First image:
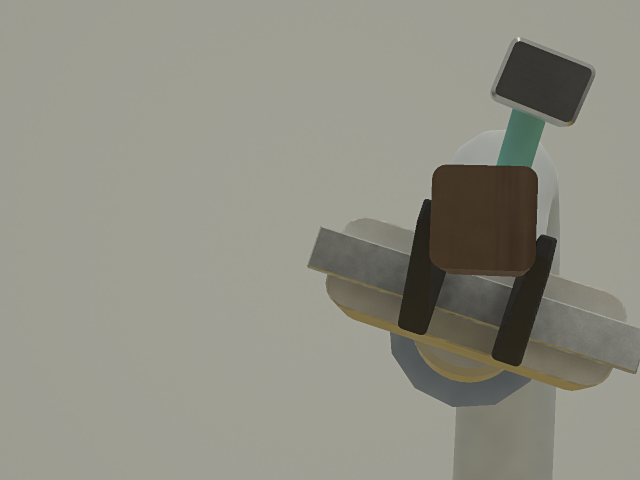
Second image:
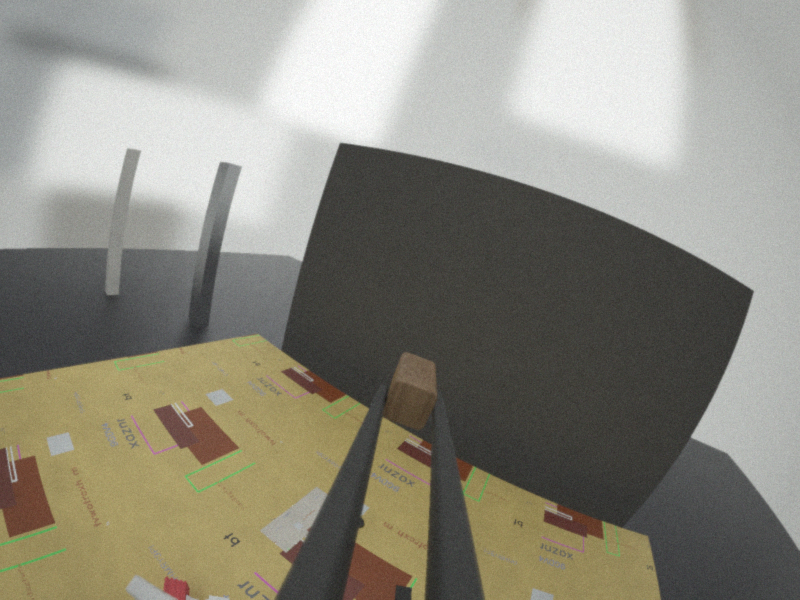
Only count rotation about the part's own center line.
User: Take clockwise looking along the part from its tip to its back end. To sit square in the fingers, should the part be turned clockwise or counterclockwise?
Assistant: clockwise
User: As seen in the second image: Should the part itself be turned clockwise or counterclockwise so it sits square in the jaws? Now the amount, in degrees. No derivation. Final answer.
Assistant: 16° counterclockwise
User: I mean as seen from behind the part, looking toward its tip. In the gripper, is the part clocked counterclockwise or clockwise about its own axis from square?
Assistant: clockwise
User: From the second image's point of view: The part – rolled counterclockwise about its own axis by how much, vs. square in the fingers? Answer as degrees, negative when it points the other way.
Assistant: -16
